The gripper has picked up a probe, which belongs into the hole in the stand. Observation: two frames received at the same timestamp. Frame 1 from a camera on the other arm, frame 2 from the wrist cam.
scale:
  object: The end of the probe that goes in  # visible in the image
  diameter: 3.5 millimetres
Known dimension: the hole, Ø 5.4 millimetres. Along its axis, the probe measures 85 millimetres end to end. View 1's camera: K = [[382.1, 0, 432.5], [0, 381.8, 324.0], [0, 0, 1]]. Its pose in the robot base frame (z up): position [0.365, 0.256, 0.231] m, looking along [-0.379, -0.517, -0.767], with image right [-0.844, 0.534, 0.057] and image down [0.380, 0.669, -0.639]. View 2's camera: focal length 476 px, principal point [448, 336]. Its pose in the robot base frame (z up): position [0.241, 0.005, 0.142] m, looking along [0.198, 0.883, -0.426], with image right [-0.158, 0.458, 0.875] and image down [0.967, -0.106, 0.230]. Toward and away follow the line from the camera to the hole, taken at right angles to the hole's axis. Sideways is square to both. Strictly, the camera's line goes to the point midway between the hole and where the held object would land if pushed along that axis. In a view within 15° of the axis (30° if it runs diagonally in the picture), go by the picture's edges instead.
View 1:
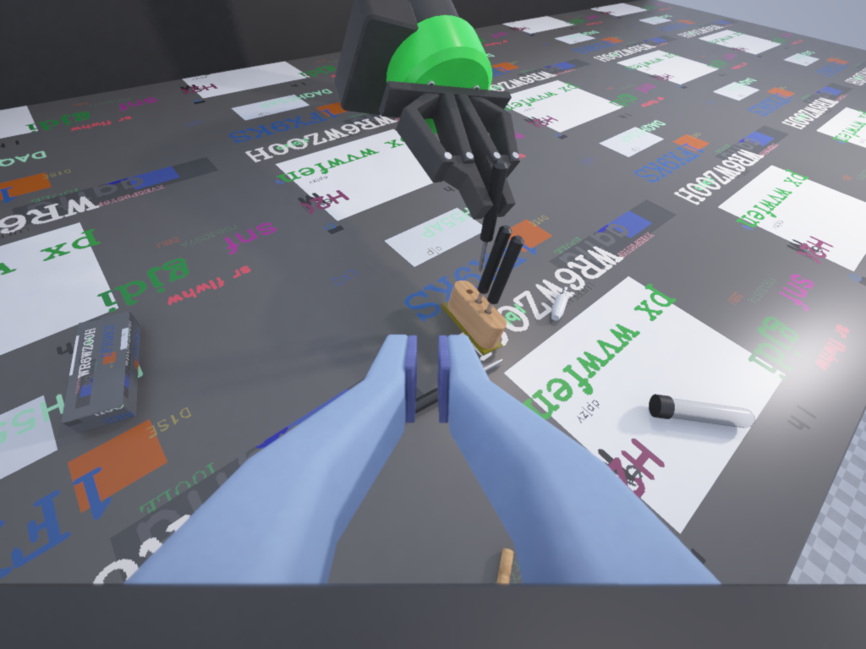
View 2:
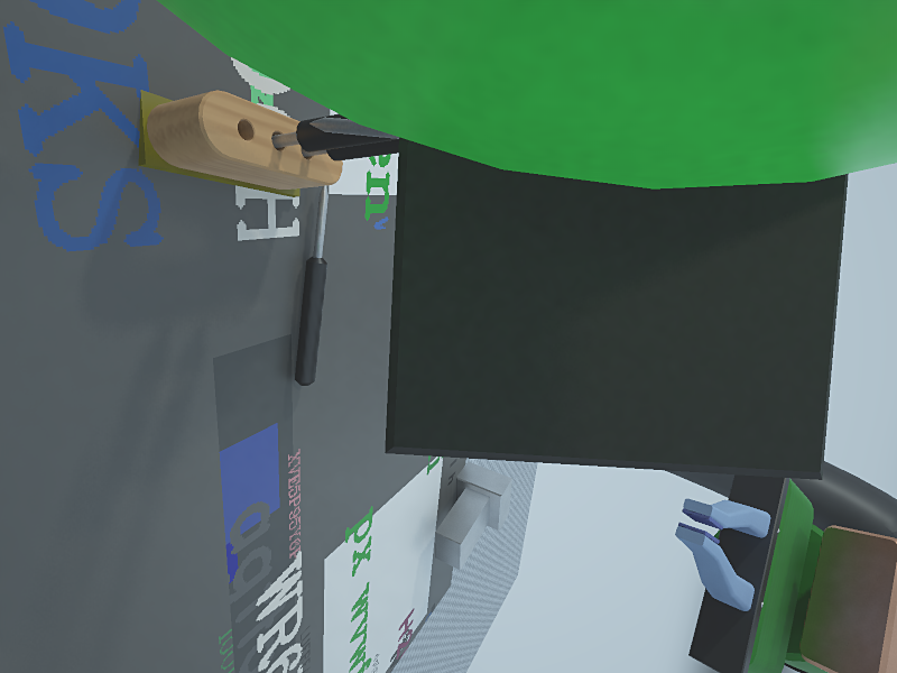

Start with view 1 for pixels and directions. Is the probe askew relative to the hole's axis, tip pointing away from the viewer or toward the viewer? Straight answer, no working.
Away
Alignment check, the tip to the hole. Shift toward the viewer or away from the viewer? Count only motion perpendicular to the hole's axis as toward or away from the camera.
Away
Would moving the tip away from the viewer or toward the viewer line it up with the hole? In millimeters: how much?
2 mm away
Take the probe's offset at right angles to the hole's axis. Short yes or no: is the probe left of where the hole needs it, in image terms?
No
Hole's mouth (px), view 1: [469, 291]
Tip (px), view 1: [479, 273]
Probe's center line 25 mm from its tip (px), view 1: [484, 246]
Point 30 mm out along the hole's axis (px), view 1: [480, 259]
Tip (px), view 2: [310, 123]
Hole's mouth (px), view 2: [246, 130]
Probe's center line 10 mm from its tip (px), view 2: [339, 126]
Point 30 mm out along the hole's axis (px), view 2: [330, 114]
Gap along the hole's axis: 20 mm
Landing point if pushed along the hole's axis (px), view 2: [256, 133]
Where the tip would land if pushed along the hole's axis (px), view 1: [472, 294]
